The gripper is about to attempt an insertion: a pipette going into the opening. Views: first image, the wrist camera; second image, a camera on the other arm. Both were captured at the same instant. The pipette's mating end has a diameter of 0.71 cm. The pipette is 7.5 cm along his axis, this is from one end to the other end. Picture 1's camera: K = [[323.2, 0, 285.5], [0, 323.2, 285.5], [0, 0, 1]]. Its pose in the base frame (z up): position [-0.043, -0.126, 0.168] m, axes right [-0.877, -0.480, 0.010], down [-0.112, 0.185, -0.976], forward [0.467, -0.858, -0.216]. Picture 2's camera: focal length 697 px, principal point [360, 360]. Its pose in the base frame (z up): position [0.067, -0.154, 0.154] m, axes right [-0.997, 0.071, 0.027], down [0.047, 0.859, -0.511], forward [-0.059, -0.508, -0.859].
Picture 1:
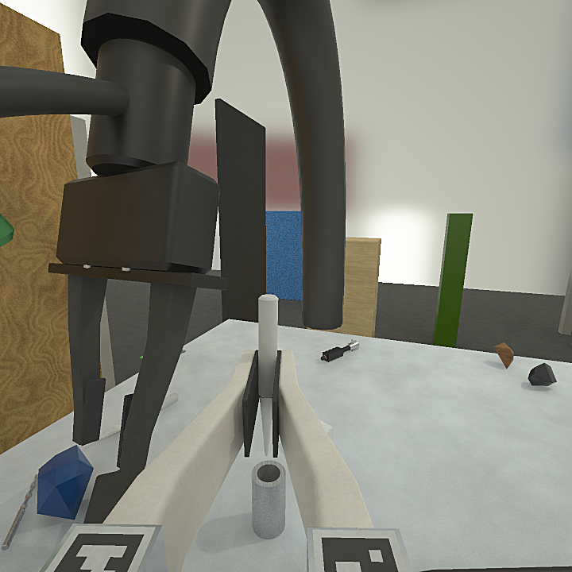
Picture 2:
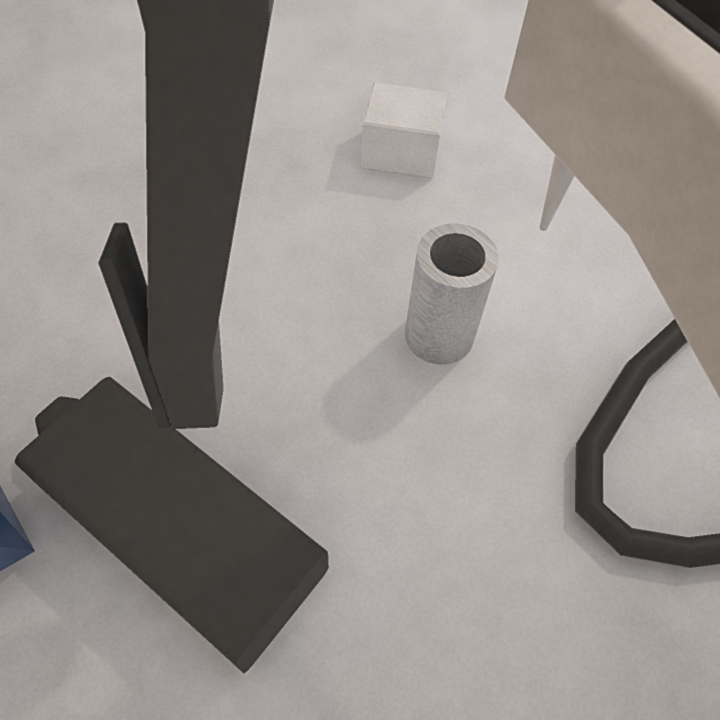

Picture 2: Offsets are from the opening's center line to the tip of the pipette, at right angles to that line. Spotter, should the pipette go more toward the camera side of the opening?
No

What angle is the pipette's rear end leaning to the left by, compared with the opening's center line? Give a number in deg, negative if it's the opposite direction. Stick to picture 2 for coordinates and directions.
0

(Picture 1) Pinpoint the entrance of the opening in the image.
[268, 472]

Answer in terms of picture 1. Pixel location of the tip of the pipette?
[266, 454]

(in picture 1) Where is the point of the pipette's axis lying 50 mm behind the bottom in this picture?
[267, 352]

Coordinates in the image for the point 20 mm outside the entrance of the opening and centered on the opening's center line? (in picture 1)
[268, 440]

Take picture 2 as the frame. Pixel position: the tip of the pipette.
[543, 228]

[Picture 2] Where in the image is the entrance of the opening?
[457, 254]

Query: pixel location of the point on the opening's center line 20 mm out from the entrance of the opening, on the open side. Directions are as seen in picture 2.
[472, 190]

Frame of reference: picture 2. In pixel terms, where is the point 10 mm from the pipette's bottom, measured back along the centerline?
[558, 186]

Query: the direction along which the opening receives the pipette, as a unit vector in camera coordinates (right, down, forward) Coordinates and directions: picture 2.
[-0.03, 0.51, 0.86]

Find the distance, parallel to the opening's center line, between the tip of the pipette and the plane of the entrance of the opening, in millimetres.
27 mm

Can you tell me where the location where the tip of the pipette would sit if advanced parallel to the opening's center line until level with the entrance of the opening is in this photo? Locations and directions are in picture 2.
[511, 313]

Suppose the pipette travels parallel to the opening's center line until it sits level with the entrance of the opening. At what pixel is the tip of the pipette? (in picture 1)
[266, 503]
